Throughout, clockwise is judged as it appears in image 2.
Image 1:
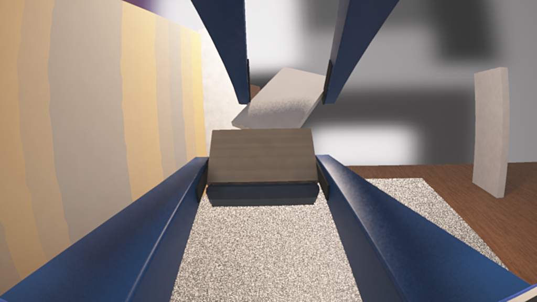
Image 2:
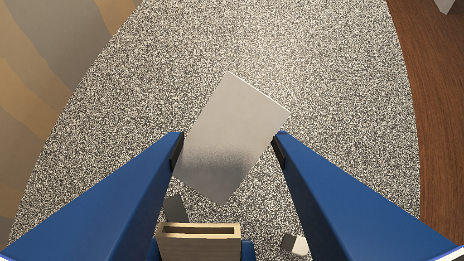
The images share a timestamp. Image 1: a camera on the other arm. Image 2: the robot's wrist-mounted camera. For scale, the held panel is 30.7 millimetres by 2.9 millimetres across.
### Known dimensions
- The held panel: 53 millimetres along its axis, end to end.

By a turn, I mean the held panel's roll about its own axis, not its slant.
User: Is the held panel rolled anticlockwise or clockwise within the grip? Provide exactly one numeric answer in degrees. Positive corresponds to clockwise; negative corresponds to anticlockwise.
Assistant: +9.1
